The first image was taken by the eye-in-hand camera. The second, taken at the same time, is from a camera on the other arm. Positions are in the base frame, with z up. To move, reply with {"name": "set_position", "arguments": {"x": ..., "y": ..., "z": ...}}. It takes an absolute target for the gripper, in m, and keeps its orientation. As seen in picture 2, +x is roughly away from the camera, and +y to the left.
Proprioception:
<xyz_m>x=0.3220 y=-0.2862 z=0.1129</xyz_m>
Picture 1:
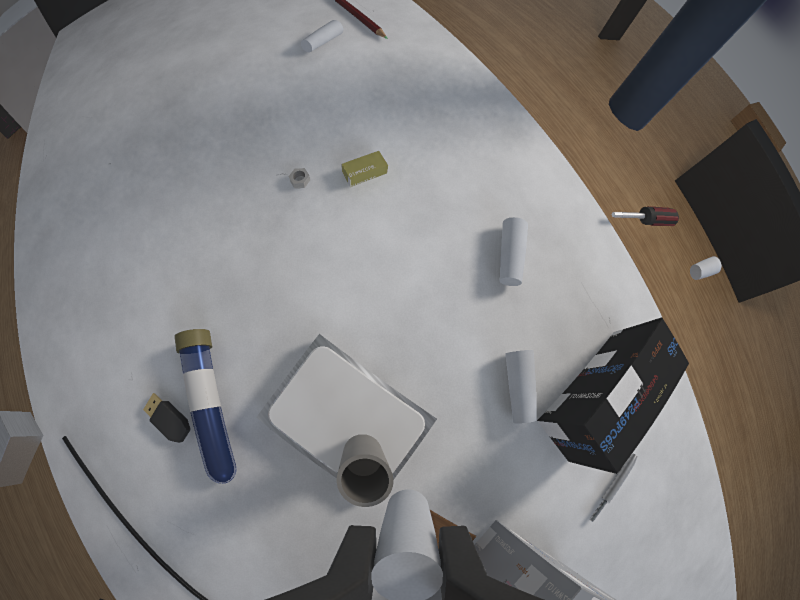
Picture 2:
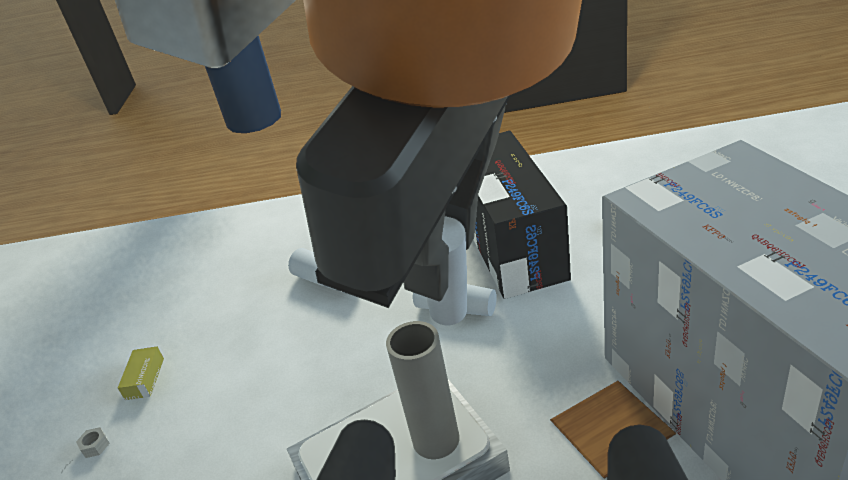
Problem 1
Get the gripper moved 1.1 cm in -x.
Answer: {"name": "set_position", "arguments": {"x": 0.3110, "y": -0.2862, "z": 0.1129}}
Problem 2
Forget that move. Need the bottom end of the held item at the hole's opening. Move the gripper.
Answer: {"name": "set_position", "arguments": {"x": 0.3128, "y": -0.2707, "z": 0.1086}}
